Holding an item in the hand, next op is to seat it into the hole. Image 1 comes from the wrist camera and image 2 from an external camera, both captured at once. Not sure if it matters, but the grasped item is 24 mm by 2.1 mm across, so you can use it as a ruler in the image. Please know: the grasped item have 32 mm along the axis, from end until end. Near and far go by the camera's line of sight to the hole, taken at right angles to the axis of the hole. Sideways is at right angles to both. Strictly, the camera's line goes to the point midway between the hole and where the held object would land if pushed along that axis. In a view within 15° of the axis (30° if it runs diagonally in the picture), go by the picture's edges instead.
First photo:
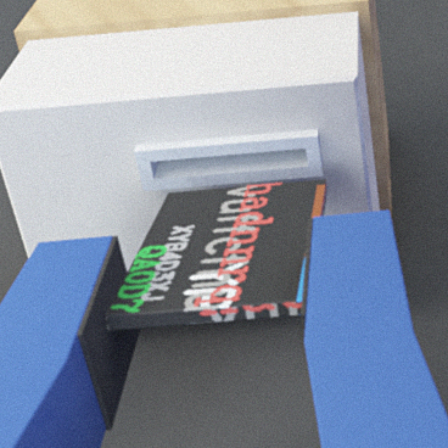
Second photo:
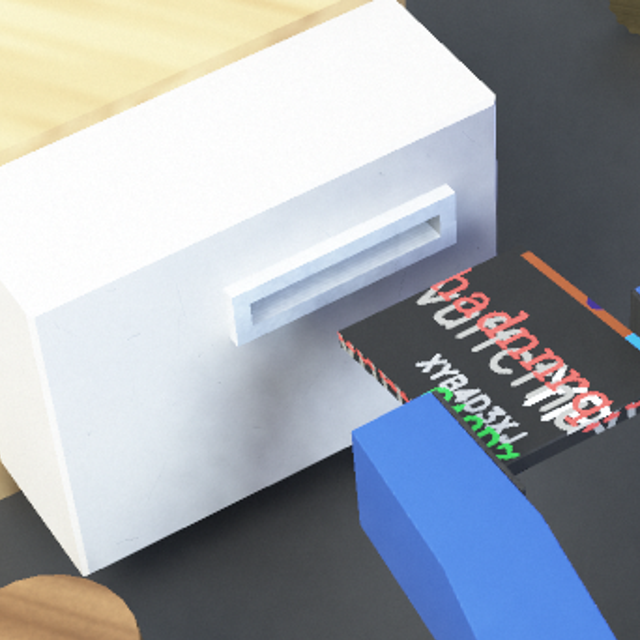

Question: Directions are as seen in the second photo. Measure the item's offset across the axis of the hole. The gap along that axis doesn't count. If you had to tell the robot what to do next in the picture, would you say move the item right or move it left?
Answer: I'd say move it left.

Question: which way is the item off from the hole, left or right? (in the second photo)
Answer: right

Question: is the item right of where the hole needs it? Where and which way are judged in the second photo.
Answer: yes

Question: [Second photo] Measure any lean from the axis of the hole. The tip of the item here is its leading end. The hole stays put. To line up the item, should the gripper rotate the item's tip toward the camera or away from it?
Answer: Rotate the tip 10° toward the camera.

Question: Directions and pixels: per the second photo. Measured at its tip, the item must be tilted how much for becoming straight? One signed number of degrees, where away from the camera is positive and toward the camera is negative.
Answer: -10°
